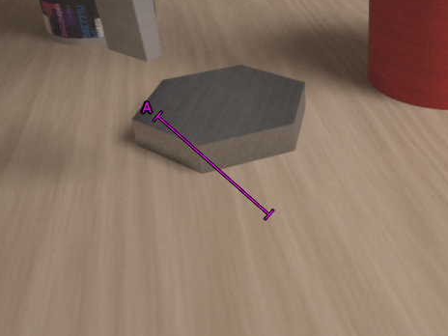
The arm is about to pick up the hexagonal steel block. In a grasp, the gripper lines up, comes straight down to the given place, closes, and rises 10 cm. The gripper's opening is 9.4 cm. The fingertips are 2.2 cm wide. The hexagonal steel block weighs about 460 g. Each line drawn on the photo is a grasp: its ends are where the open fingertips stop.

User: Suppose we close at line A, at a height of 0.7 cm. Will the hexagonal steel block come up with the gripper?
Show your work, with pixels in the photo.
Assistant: Open fingertips: (157, 116) and (269, 214)
Way in: a finger hits the hexagonal steel block at (171, 92).
Answer: No.
